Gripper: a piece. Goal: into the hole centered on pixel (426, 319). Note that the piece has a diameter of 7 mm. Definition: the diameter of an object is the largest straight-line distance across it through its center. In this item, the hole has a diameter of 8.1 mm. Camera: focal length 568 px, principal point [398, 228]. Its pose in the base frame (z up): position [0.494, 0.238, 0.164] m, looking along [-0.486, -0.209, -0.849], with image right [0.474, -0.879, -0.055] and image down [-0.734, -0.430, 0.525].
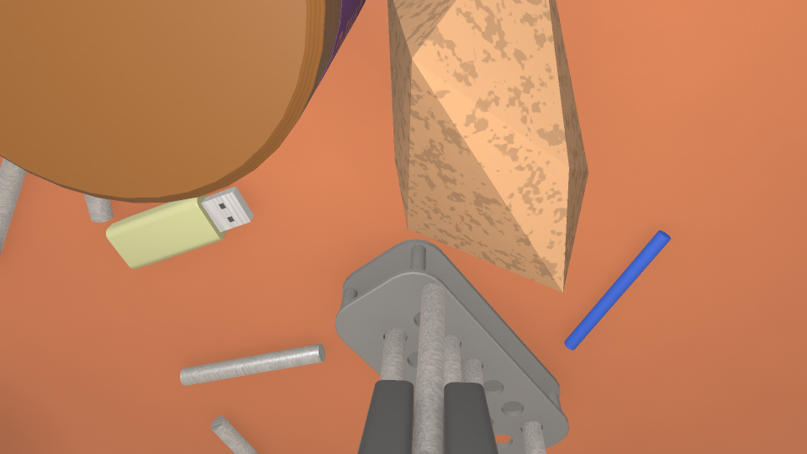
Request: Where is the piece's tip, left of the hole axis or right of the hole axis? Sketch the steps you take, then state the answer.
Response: Tip at [433, 292], hole at [426, 319]
Gap along the axis ≈ 5.2 mm
Pushed straight in, it lands at [433, 282]
Its miss has a component of 6.9 px right
Scale that way ≈ 3.09 px/mm
Offset = 6.9 / 3.09 = 2.2 mm
Answer: right

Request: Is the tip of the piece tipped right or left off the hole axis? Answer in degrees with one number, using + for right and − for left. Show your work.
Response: Tip at [433, 292]
50 mm back along its center line: [428, 424]
If it were straight, that would be at [432, 424]
The difference has a component of 4.2 px left
At about 4.28 px/mm, that's 4.2 / 4.28 = 1.0 mm
Its back end leans asin(1.0 / 50) = 1° that way, so its tip points right
Answer: 1

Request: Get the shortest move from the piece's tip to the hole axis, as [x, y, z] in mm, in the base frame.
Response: [-14.7, -5.7, 0.0]

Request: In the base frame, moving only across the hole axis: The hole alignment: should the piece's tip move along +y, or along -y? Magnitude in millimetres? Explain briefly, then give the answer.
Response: Move right ≈ -2.2 mm, along [0.49, -0.87, 0.00]
Move farther from the camera ≈ 15.7 mm, along [-0.87, -0.49, 0.00]
y: -2.2 × -0.87 + 15.7 × -0.49 = -5.8 mm
Answer: 5.8 mm -y

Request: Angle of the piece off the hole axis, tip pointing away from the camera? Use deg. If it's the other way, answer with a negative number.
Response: 0

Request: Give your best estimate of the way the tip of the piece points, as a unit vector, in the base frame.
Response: [0.01, -0.02, -1.00]

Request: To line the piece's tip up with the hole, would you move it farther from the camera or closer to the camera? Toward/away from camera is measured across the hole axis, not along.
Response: farther

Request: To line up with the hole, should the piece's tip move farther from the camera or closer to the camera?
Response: farther
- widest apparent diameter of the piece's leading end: 23 px
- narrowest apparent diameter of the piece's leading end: 18 px
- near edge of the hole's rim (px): [426, 310]
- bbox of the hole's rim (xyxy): [413, 310, 438, 329]
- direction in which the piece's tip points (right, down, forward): [0.07, -0.53, 0.85]
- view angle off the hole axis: 41°
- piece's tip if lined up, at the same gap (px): [425, 330]
